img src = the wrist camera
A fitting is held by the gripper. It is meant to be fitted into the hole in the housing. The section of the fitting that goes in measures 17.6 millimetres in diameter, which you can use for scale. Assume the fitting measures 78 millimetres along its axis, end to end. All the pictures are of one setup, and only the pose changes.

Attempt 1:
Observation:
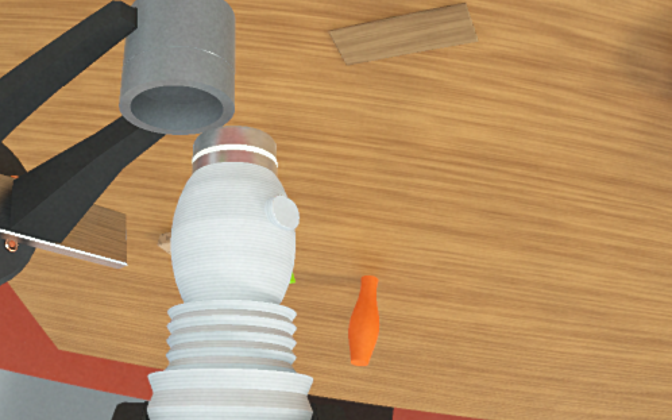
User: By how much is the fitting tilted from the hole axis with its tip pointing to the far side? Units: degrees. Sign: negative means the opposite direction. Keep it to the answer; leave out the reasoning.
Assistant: 0

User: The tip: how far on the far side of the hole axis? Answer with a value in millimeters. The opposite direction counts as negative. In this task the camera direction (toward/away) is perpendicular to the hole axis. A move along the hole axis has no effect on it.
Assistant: 0

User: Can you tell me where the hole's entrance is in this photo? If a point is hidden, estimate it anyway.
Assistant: [176, 109]

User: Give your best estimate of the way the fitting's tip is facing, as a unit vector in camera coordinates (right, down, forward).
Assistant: [0.02, -0.96, 0.29]

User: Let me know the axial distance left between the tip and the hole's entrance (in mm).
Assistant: 8 mm

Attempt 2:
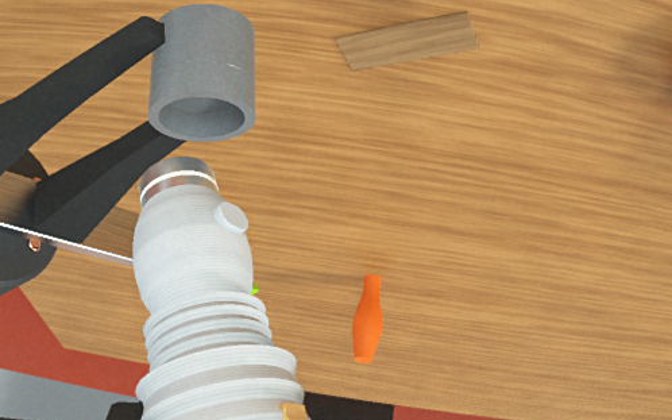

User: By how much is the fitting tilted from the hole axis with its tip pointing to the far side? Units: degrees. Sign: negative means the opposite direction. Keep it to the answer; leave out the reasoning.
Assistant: 16

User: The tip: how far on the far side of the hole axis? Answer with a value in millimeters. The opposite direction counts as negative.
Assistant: 4

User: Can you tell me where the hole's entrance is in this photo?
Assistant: [201, 118]

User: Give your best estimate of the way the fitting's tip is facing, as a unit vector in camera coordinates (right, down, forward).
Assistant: [-0.19, -0.84, 0.51]

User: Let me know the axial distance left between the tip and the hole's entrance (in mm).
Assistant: 14 mm

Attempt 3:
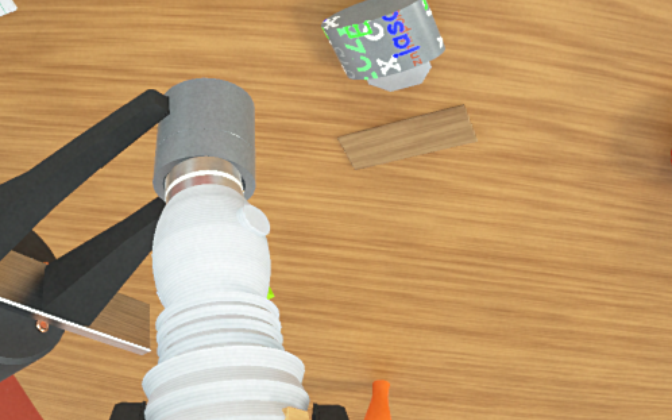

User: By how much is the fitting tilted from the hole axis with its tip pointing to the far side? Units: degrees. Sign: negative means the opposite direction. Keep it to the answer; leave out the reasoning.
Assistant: 5

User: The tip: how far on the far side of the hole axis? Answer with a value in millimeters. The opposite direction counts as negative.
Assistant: -8

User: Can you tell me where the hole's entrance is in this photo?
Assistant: [204, 185]

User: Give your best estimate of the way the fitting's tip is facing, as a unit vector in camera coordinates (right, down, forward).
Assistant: [-0.10, -0.84, 0.53]

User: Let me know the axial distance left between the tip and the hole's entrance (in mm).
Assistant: 4 mm

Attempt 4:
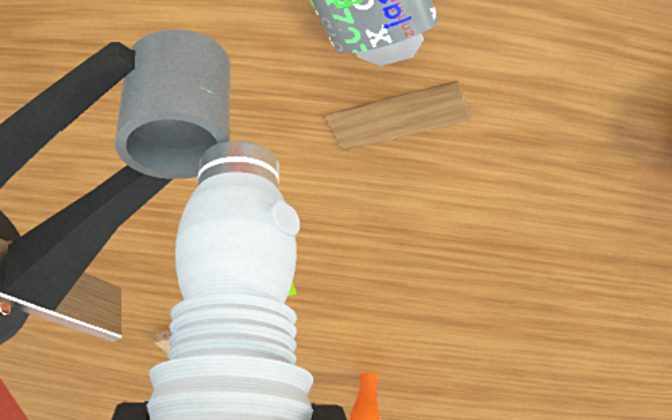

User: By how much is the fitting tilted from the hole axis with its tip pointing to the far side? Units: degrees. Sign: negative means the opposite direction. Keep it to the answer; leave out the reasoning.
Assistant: -1

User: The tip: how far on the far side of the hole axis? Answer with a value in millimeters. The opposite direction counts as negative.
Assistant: 4

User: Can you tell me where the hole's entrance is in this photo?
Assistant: [172, 147]

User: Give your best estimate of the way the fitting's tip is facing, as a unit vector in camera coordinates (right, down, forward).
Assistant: [0.04, -0.91, 0.42]

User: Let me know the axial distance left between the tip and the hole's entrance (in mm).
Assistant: 0 mm

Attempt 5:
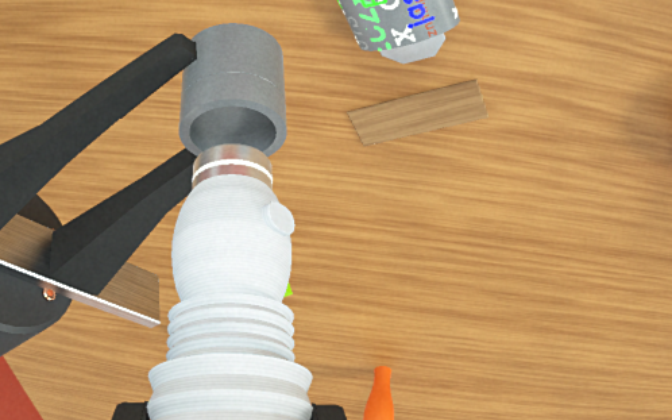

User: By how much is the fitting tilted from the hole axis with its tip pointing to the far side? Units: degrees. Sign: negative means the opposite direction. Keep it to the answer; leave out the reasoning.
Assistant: 0

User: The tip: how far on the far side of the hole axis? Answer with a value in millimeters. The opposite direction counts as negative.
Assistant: 0

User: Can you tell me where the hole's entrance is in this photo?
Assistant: [232, 133]

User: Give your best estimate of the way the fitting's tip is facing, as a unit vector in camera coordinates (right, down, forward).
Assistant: [0.02, -0.89, 0.45]

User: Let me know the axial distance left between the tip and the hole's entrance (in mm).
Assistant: 9 mm

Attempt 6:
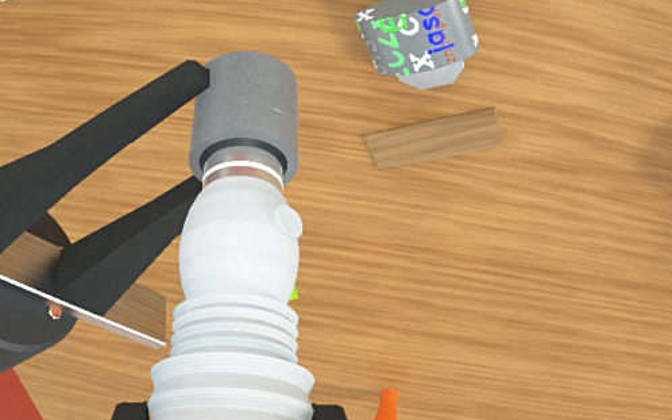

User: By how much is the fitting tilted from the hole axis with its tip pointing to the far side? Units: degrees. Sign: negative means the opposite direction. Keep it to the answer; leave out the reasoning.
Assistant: 0

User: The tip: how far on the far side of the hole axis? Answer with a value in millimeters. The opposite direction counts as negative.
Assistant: -1

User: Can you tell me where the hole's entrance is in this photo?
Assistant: [243, 164]

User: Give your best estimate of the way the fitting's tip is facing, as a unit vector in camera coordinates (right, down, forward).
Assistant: [0.06, -0.89, 0.46]

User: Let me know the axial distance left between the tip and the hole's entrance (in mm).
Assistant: 2 mm

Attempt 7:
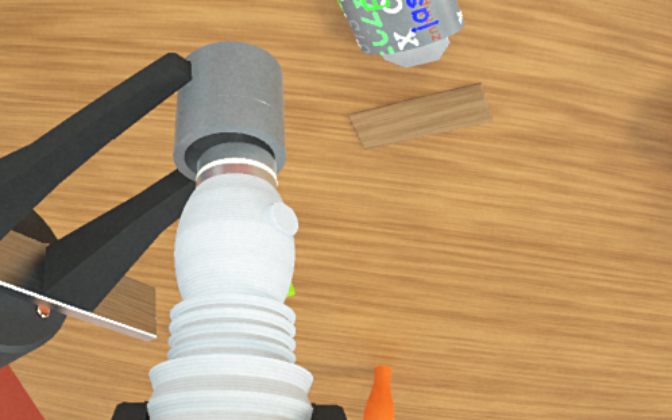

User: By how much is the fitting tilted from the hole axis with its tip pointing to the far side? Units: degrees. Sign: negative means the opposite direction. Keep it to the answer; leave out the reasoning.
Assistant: 0

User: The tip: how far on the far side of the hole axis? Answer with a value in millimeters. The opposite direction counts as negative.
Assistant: 2

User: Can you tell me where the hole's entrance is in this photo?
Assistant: [229, 158]

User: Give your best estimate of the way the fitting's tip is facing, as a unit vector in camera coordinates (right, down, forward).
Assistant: [0.03, -0.90, 0.44]

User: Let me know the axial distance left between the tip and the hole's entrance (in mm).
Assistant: 0 mm

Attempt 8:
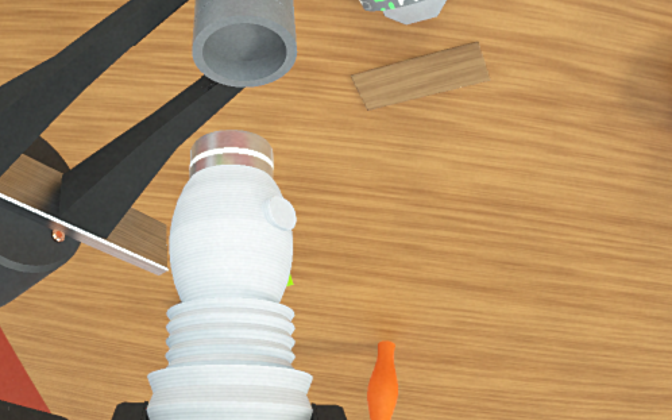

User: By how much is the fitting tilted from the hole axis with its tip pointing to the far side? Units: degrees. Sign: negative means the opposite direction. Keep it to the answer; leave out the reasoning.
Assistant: -7

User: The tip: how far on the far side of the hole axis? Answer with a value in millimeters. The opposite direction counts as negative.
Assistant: 1

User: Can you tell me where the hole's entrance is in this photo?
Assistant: [244, 53]

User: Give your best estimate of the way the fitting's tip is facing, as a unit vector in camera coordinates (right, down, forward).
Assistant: [0.01, -0.94, 0.33]

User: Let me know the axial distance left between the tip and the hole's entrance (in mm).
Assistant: 28 mm
